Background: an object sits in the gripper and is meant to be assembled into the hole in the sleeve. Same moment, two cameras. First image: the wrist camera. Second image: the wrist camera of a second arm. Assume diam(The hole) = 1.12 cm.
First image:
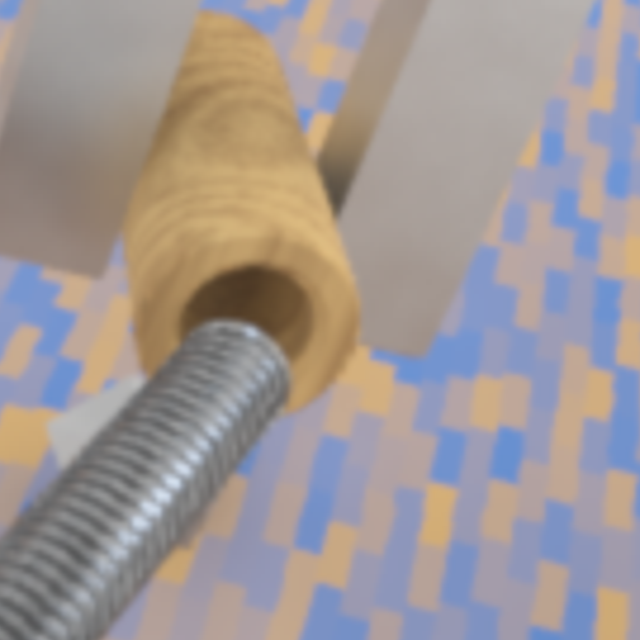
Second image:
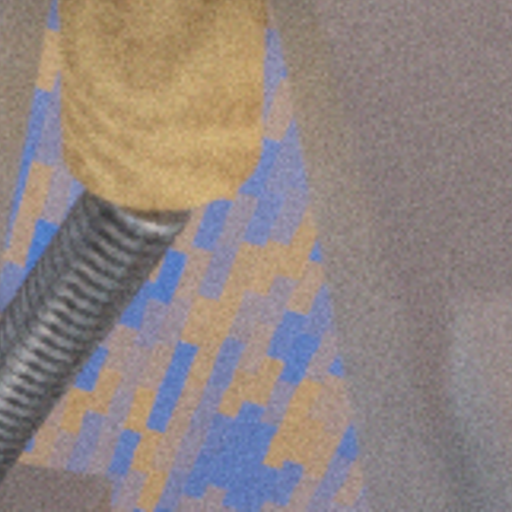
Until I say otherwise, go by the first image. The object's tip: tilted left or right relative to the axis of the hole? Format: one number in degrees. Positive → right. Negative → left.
27
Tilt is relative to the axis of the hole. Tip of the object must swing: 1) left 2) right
1
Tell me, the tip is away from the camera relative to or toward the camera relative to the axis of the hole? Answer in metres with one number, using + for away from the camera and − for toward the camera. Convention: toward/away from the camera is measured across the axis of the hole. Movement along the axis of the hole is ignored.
0.0004
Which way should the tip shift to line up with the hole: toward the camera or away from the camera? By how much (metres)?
Toward, 0.0004 m
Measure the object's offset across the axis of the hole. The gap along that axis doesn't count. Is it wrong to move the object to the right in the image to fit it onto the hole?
No
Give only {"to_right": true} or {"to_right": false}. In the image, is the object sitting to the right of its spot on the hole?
{"to_right": false}
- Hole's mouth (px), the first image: (247, 333)
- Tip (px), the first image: (235, 373)
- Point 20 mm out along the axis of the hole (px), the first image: (278, 469)
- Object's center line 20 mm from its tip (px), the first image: (129, 496)
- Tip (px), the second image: (149, 185)
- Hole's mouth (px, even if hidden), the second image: (161, 146)
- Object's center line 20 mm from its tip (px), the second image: (58, 317)
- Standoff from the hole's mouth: 0.0051 m
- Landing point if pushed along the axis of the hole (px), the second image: (149, 139)
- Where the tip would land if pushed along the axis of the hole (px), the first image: (228, 341)
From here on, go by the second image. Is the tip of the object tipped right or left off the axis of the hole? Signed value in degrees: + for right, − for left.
27
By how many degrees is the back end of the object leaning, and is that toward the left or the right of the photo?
27°, toward the left.
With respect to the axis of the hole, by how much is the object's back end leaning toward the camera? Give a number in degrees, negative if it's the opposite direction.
-8
